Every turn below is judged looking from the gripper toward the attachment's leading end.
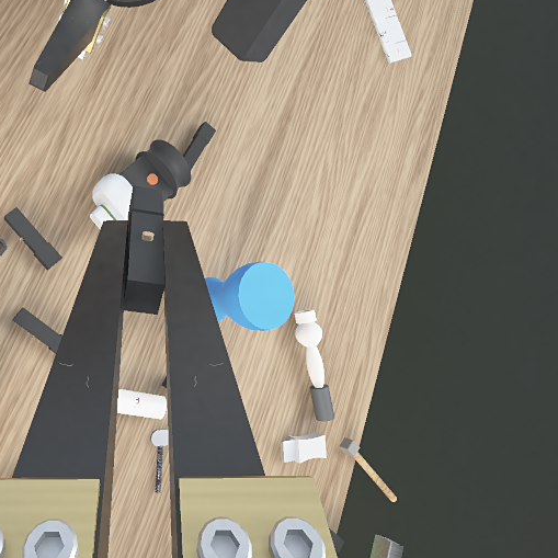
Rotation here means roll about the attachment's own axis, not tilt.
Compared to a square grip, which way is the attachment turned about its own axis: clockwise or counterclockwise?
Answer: Clockwise
